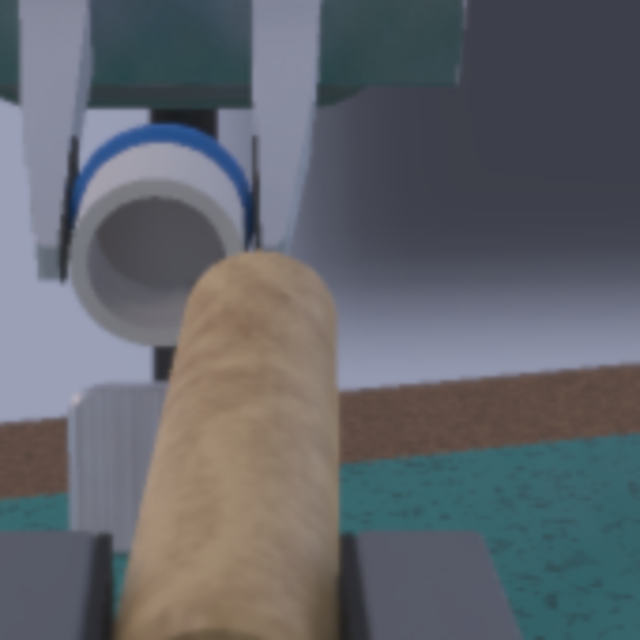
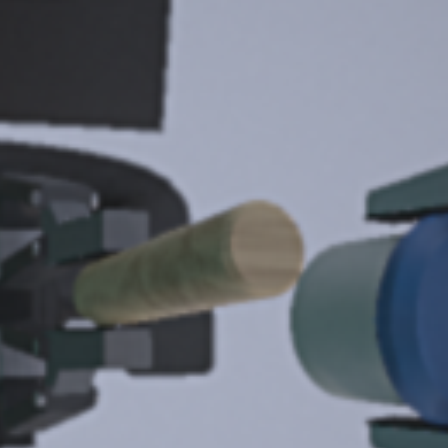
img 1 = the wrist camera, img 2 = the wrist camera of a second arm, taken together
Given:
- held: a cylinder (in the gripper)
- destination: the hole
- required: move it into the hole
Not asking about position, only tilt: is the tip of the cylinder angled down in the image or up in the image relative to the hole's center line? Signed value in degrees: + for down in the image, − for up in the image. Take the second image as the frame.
-3

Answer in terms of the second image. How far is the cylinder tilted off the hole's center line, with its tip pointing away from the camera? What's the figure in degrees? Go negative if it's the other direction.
+1

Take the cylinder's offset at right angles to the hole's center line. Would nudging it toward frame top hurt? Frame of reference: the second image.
Yes

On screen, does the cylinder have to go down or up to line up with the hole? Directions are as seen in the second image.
Down

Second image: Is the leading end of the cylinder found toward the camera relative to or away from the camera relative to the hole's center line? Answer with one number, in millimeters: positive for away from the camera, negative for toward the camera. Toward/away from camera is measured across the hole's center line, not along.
+2.5

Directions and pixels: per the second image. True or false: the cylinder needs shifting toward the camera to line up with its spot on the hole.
True

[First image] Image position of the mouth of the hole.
(156, 264)

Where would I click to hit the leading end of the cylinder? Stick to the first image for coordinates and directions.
(261, 320)

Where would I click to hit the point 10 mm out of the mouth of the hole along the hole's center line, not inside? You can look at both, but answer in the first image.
(153, 290)

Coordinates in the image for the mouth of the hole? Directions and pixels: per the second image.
(354, 320)

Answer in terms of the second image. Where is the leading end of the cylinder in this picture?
(268, 247)

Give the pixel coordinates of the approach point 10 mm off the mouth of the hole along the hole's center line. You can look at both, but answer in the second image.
(312, 321)

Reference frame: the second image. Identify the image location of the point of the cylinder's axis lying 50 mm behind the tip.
(148, 281)

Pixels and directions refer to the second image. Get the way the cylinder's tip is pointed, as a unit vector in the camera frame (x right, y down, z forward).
[0.34, -0.04, -0.94]

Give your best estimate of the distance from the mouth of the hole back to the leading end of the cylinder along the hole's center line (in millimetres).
24.4 mm

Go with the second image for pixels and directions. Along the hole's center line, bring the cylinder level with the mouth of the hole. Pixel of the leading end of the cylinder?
(359, 231)

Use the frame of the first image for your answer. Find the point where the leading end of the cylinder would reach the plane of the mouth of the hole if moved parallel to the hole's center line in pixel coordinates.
(257, 253)

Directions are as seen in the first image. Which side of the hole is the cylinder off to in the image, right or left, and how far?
Right, 12.4 mm

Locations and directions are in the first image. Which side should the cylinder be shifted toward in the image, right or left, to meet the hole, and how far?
Left, 12.4 mm
